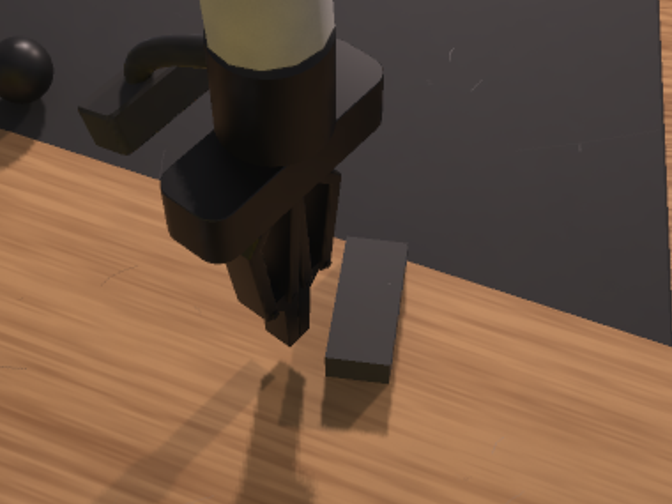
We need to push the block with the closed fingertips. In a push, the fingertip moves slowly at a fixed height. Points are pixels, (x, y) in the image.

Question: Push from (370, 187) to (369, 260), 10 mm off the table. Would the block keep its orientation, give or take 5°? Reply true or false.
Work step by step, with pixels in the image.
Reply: In the image, it goes mostly down.
The center of mass is at (367, 308).
The push's line passes through the center of mass.
Pushing down, through the center of mass, slides it with almost no turn.
Answer: true
